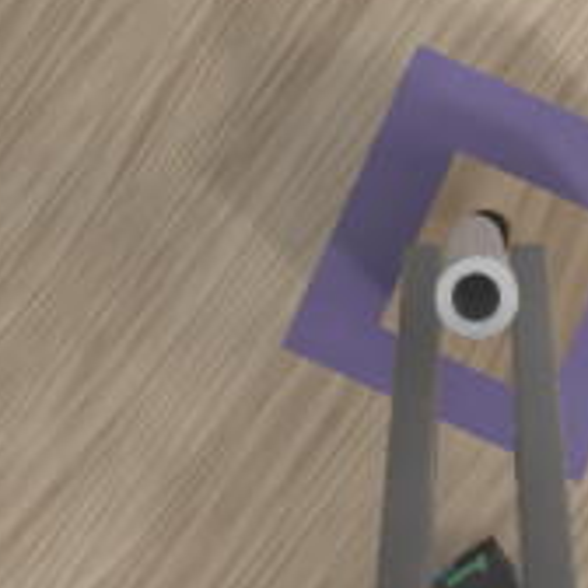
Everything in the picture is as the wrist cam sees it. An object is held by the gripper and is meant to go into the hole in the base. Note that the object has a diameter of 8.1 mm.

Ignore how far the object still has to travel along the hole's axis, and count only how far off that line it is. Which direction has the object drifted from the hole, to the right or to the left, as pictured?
It has drifted to the left.
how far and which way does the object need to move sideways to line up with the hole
1.6 mm right
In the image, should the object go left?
No
